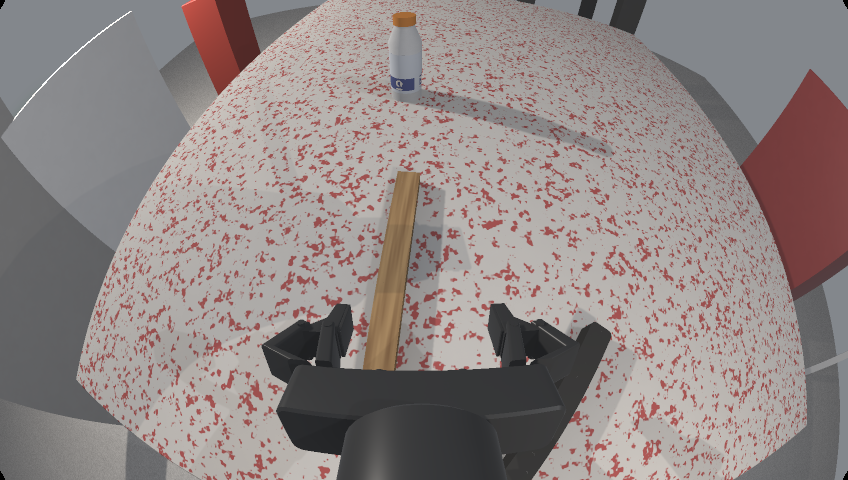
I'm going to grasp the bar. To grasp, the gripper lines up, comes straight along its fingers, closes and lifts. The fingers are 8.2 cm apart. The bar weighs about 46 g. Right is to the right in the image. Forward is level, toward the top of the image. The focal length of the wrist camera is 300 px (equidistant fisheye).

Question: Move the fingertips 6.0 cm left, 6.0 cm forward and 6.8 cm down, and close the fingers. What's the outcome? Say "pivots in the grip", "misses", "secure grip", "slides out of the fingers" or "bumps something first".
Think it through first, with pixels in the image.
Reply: Open fingertips: (311, 270) and (399, 271)
Their height above the table: 1.0 cm
Way in: a finger hits the bar at (404, 289).
Answer: bumps something first

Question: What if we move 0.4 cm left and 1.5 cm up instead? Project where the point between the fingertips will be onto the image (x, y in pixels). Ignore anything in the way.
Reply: (414, 310)

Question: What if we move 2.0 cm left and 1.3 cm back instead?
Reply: (386, 338)

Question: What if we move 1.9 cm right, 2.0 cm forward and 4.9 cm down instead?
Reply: (445, 309)

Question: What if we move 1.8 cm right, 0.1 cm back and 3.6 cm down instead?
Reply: (446, 332)
